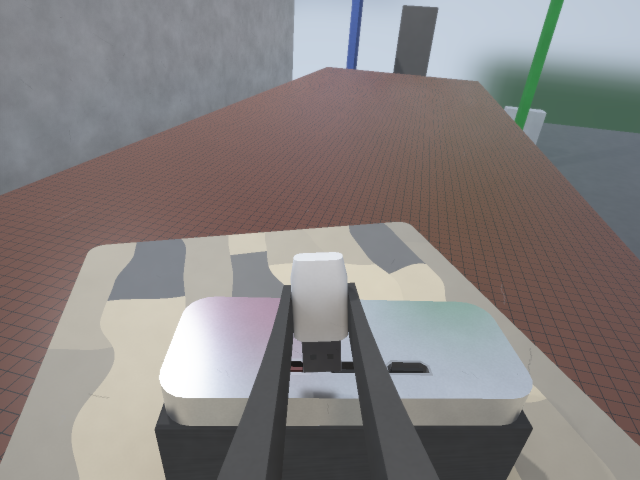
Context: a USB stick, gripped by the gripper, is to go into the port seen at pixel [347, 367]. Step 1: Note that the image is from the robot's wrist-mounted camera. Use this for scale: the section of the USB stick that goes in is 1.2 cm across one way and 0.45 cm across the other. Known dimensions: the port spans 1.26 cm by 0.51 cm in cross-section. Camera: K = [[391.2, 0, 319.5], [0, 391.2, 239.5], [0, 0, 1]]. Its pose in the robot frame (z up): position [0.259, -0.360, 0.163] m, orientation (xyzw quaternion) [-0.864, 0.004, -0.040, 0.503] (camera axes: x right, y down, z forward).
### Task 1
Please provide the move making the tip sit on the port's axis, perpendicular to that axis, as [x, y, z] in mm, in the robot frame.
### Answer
[9.6, 6.7, 0.0]
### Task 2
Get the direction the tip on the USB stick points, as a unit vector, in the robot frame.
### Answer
[0.09, -0.21, -0.97]
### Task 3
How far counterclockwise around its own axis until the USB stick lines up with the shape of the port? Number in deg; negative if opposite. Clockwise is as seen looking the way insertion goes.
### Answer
1.9
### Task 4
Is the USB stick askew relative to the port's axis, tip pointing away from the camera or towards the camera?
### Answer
towards
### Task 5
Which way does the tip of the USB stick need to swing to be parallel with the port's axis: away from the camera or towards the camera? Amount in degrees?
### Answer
11.2° away
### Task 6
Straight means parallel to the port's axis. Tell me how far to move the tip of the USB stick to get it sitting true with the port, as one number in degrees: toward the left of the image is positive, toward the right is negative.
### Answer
7.0°
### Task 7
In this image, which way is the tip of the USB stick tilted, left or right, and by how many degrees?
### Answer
Right, 7.0 degrees
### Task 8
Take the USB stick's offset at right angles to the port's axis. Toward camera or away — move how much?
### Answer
8.3 mm away from the camera.
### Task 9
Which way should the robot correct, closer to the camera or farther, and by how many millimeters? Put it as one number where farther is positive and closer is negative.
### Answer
+8.3 mm
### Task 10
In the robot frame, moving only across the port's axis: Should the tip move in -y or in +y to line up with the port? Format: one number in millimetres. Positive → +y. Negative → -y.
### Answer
6.7
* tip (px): (322, 368)
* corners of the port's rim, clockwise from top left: (328, 361), (364, 361), (366, 373), (329, 372)
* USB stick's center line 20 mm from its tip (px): (320, 311)
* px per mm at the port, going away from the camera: 2.2
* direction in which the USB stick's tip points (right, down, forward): [0.03, 0.95, 0.30]
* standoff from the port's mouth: 6.8 mm
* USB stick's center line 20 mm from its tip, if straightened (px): (326, 320)
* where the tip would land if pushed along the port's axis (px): (320, 382)
